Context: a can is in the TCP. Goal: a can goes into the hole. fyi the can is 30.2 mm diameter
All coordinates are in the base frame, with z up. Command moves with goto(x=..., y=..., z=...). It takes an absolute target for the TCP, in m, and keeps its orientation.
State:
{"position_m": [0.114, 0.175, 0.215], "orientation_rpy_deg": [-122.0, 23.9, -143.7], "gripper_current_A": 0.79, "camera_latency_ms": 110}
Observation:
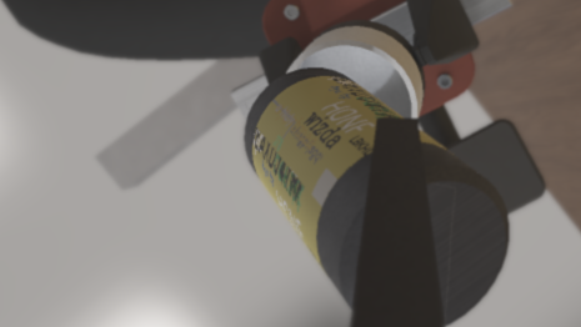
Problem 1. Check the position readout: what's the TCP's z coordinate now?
0.215 m
